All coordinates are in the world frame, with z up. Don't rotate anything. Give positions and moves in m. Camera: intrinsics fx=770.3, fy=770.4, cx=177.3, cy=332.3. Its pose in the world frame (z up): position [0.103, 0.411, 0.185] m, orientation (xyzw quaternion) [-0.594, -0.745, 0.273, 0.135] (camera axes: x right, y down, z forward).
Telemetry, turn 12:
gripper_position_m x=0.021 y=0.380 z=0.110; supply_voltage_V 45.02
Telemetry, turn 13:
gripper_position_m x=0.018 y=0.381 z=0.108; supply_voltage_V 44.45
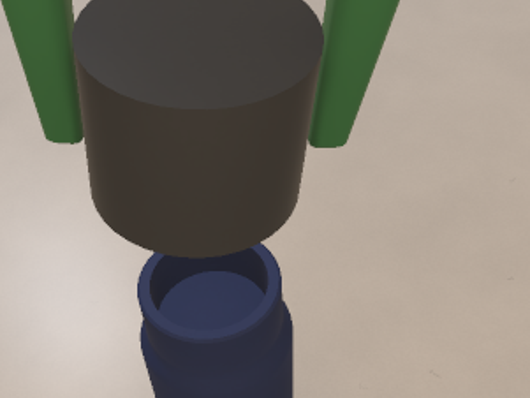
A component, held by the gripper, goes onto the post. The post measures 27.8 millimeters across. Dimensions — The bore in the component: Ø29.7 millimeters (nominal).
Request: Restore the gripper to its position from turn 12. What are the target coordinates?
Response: x=0.021 y=0.380 z=0.110
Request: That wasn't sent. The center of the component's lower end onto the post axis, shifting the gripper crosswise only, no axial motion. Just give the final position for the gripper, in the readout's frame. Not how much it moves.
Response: x=0.016 y=0.380 z=0.108
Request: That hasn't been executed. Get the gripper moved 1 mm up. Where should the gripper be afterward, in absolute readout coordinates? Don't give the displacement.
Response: x=0.018 y=0.381 z=0.109
